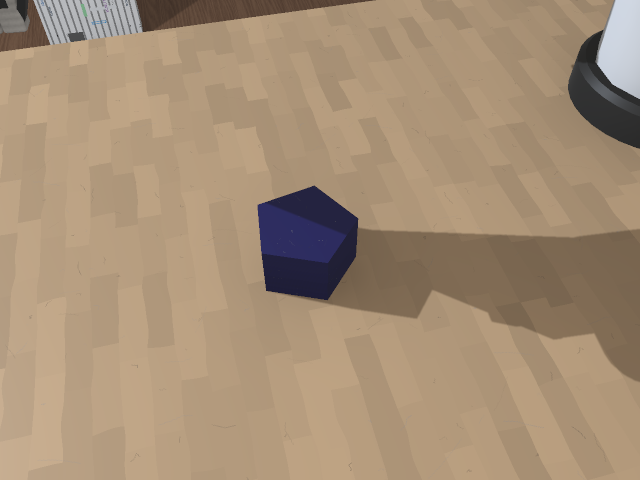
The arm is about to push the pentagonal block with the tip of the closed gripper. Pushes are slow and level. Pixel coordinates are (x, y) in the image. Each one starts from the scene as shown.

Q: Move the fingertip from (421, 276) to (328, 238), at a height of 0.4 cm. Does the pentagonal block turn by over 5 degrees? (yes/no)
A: yes

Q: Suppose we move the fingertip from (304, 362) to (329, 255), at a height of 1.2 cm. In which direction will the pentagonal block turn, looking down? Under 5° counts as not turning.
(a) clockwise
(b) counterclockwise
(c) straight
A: b
